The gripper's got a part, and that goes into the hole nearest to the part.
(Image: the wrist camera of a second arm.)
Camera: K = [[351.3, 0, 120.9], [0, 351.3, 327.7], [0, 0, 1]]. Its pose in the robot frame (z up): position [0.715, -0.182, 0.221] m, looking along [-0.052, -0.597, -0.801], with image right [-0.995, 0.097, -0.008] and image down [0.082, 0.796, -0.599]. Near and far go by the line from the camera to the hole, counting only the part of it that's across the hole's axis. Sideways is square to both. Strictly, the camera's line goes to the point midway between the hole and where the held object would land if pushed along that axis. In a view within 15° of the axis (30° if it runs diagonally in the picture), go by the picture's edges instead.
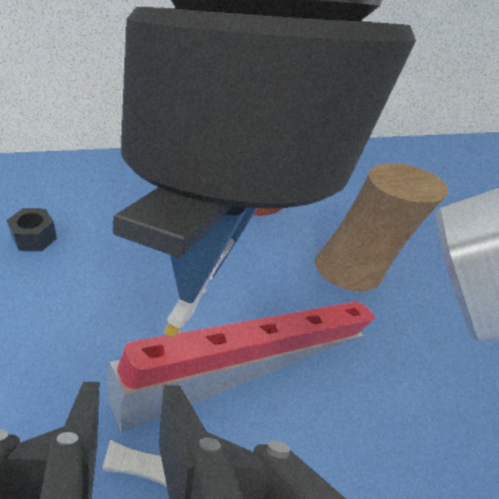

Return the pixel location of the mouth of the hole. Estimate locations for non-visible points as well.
(154, 351)
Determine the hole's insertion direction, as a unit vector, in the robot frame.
[0.25, 0.07, -0.97]
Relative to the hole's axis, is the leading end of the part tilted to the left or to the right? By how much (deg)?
left, 1°
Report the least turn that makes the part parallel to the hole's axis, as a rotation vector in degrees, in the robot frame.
[2, 0, 1]
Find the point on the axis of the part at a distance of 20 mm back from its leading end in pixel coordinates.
(186, 305)
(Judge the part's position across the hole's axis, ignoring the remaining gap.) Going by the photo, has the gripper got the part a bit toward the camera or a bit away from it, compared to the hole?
A bit away from the camera, 9.2 mm.
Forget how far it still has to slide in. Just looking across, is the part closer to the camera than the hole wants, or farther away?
farther away
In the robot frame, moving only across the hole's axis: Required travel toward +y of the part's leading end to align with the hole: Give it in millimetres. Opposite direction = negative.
+6.1
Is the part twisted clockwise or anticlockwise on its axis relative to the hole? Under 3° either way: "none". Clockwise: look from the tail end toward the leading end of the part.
anticlockwise
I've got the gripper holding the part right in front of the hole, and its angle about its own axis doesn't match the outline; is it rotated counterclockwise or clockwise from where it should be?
It's rotated 34° counterclockwise from where it should be.
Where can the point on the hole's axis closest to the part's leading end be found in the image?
(160, 339)
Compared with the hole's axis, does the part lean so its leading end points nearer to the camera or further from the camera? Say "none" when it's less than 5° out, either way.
none
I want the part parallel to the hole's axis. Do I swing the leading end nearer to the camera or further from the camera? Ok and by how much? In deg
nearer, 2°
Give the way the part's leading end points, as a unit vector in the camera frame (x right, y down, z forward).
[-0.23, 0.63, 0.74]
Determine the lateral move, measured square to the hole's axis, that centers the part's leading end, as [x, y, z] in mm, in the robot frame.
[7.2, 6.1, 2.3]
